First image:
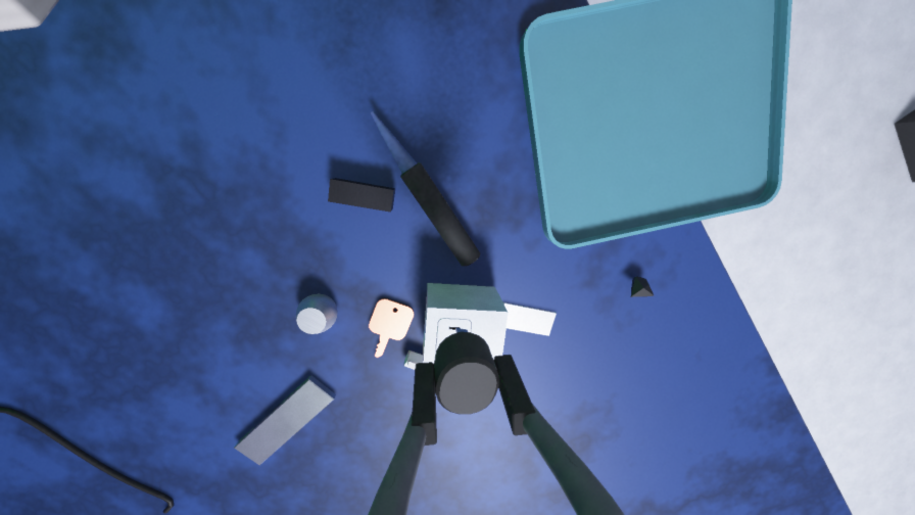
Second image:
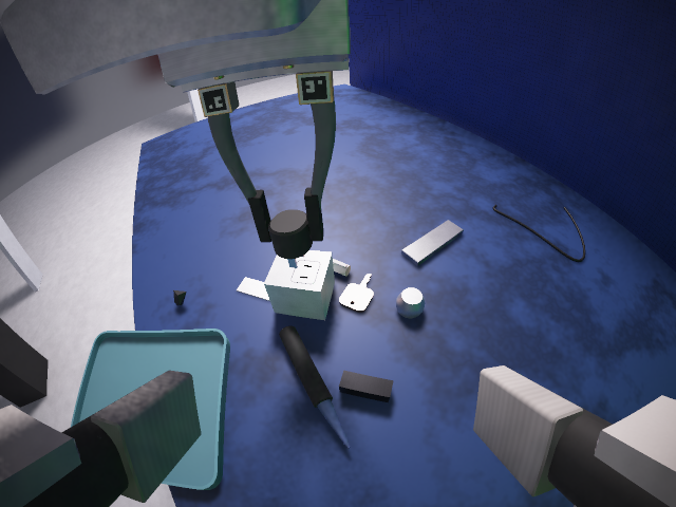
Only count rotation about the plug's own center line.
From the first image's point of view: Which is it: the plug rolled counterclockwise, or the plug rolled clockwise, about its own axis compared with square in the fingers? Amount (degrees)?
clockwise, 17°
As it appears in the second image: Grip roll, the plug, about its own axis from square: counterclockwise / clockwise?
clockwise
